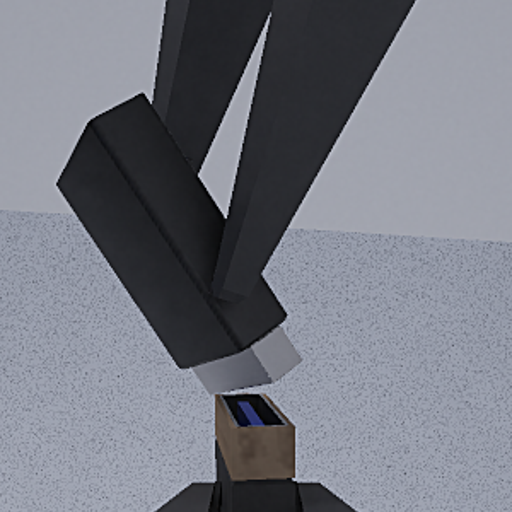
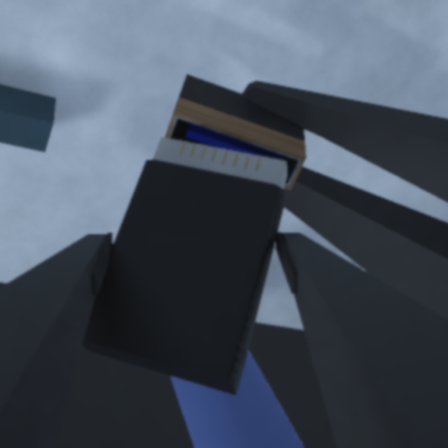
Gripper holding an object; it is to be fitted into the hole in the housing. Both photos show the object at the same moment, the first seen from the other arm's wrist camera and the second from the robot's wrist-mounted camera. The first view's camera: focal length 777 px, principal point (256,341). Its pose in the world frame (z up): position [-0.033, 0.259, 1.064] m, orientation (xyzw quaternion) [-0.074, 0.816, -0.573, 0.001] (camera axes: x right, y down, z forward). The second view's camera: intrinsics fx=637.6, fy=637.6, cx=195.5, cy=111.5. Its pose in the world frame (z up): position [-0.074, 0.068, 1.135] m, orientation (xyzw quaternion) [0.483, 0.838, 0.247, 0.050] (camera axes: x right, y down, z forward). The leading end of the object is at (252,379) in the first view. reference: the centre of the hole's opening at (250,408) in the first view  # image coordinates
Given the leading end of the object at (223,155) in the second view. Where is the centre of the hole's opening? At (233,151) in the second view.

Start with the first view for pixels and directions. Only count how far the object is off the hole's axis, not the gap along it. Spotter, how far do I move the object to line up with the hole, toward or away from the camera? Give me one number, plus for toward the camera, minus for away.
+2 mm

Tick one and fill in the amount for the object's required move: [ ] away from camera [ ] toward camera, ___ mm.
Toward camera, 2 mm

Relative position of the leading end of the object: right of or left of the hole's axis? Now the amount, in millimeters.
0 mm

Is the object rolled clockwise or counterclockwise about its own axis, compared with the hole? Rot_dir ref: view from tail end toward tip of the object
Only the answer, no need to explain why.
counterclockwise

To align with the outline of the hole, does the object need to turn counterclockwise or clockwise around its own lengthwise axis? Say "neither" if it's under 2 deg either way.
clockwise

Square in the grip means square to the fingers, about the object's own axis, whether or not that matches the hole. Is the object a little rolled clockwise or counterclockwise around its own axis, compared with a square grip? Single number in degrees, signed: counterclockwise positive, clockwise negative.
8.0

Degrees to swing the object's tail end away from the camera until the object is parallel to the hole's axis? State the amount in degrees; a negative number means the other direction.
2.7

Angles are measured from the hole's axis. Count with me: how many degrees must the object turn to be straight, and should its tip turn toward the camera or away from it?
2.7 degrees, toward the camera.

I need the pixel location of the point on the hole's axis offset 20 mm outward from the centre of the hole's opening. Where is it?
(249,294)

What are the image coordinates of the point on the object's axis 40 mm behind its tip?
(126,188)

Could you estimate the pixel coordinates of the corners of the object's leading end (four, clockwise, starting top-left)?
(209,395), (235,376), (303,360), (274,383)

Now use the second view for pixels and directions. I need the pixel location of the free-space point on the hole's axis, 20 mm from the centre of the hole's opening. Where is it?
(227,197)

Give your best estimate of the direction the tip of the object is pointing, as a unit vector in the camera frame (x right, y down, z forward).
[0.29, -0.81, 0.51]

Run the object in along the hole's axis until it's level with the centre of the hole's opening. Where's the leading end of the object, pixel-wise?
(225,145)

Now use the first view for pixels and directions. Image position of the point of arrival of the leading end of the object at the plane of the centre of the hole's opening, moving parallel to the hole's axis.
(252,406)
